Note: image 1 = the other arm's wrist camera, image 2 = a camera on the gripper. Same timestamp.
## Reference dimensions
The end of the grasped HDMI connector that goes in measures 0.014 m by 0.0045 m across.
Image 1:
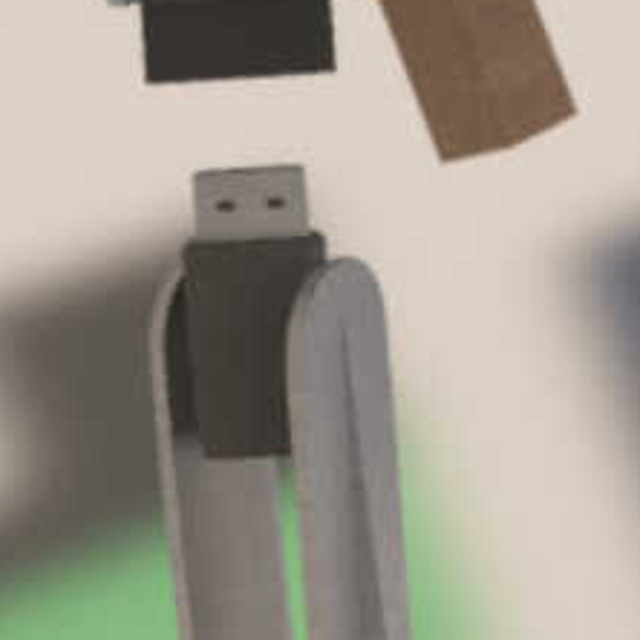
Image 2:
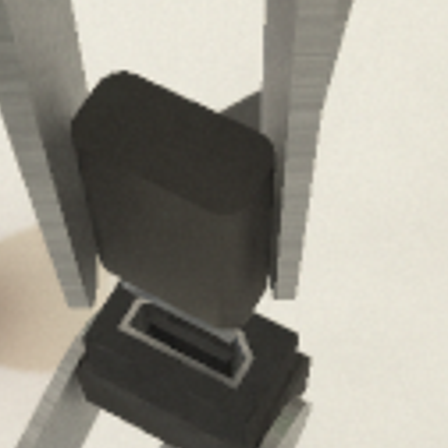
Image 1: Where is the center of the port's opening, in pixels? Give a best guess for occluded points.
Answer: (242, 77)

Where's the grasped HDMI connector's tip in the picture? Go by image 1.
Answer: (248, 168)

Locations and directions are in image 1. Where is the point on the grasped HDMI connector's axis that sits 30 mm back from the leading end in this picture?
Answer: (266, 394)

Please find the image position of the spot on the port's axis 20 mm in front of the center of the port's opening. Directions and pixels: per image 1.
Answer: (253, 234)

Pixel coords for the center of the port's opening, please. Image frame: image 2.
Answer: (190, 335)

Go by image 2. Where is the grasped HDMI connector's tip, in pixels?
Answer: (186, 300)

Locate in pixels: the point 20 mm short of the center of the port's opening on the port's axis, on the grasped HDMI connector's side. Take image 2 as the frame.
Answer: (184, 269)

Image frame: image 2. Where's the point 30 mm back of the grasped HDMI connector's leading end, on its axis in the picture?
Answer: (175, 178)

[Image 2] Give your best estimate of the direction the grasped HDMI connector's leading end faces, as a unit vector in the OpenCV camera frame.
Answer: [-0.03, 0.44, 0.90]

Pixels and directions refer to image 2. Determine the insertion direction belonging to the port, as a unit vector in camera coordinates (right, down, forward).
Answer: [-0.03, 0.44, 0.90]

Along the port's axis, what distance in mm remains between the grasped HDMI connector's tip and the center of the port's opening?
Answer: 11 mm

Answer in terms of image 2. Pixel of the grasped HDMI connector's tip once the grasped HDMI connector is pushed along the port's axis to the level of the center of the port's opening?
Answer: (190, 336)

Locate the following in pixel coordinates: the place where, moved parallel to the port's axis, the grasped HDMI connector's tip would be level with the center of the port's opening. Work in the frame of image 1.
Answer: (241, 78)

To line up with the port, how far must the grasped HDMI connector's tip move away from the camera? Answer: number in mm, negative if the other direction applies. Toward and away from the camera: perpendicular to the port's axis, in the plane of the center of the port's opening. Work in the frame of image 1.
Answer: 0

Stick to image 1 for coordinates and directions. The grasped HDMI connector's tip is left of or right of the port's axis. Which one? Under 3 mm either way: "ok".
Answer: ok

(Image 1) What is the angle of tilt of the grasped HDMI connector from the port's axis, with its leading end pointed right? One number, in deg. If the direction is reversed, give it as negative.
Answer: 0

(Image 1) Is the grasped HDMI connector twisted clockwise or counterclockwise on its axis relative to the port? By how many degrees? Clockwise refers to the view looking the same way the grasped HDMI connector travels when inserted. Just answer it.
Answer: 0 degrees
